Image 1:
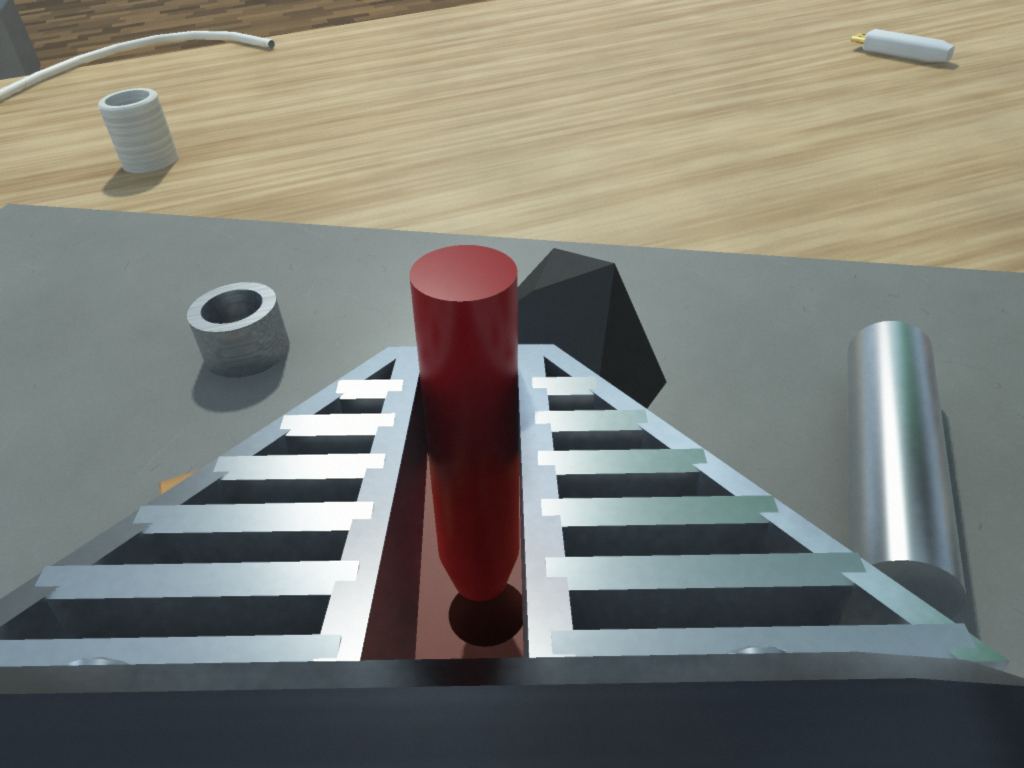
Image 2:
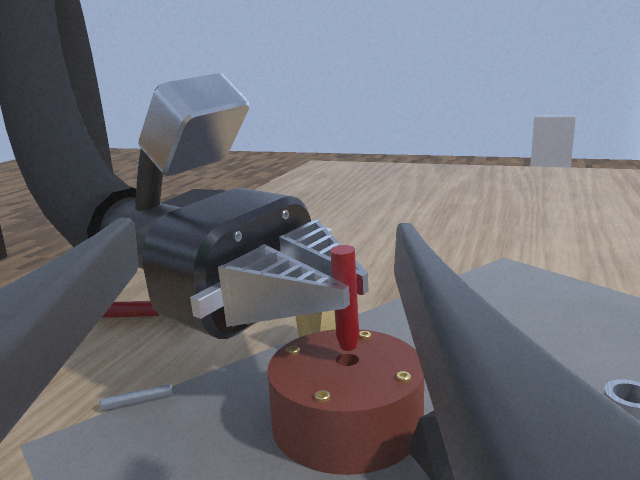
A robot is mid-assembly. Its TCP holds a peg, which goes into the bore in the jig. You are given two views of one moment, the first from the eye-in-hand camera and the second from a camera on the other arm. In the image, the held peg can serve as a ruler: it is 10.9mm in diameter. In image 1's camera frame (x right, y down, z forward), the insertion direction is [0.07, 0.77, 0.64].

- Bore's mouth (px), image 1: [487, 611]
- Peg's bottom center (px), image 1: [480, 578]
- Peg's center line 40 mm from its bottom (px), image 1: [467, 347]
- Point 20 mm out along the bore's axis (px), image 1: [473, 520]
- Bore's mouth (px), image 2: [347, 359]
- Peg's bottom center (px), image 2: [348, 346]
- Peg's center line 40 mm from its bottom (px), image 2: [343, 269]
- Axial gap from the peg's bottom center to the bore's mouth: 7.0 mm
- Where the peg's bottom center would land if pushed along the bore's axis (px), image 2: [348, 359]
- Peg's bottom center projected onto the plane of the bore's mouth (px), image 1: [485, 608]
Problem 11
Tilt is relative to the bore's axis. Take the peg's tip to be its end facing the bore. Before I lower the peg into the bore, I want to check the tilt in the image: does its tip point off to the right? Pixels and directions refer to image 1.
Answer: No
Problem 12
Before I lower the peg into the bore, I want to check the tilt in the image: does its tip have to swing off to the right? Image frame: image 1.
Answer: Yes
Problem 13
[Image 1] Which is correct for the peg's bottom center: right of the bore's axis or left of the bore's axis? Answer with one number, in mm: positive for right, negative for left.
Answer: -0.3
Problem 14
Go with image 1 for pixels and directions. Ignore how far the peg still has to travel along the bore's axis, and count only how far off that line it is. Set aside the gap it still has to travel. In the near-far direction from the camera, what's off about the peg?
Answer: It's too far from the camera.
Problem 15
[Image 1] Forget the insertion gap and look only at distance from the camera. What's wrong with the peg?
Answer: Too far from the camera.
